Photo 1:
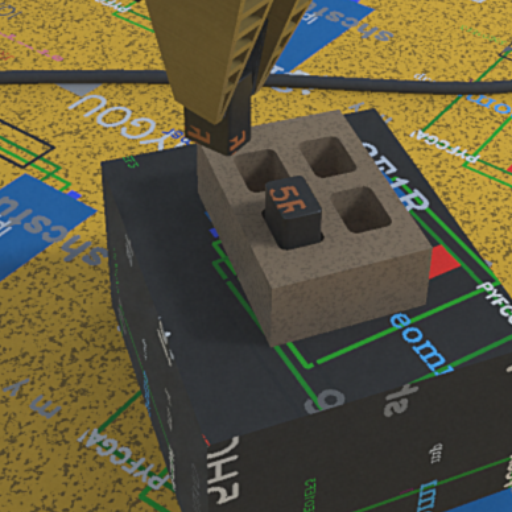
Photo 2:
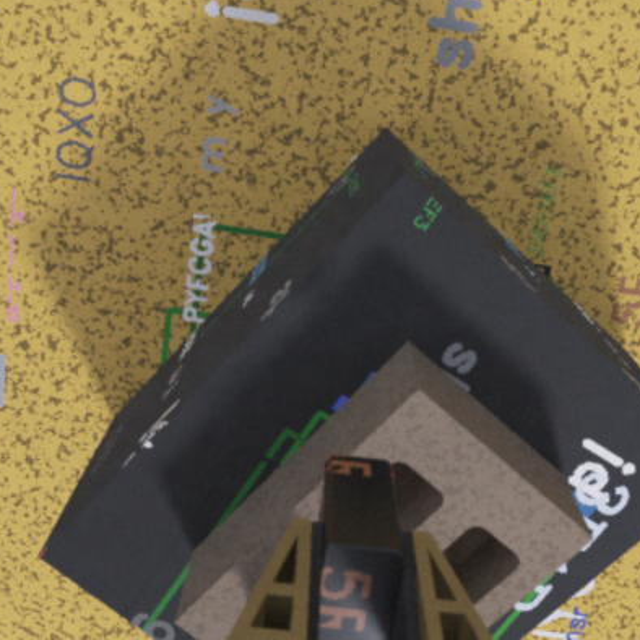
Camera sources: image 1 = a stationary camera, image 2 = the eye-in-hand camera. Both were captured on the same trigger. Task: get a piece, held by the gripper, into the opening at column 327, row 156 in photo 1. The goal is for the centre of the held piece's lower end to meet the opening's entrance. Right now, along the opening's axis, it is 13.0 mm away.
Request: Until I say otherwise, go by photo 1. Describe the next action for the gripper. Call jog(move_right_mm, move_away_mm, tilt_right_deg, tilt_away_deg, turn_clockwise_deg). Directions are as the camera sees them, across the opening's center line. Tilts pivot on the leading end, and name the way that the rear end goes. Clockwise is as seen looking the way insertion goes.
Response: jog(33.6, 8.6, 0, 0, 36)

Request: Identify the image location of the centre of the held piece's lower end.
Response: (217,138)

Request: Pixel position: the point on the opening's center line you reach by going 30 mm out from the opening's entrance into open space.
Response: (331,77)

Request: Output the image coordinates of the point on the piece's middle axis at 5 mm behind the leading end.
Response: (217,124)

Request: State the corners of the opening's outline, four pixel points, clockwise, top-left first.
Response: (295,143), (336,134), (359,170), (317,179)

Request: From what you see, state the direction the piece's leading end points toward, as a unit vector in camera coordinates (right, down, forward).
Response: [-0.09, 0.83, 0.54]

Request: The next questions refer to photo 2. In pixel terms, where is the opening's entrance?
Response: (466,572)

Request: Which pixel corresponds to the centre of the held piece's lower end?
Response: (354,499)

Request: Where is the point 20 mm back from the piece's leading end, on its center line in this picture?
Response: (356,575)

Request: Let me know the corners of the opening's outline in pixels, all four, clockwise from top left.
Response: (407,582), (476,521), (525,561), (456,620)

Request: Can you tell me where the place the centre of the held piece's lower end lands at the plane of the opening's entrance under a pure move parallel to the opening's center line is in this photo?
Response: (352,459)

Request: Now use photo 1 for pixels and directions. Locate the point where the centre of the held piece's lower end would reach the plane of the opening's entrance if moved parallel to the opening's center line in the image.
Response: (218,172)

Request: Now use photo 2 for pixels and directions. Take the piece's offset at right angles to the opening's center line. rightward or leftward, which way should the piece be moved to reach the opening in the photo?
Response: rightward

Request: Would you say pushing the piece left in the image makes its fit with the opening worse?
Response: Yes
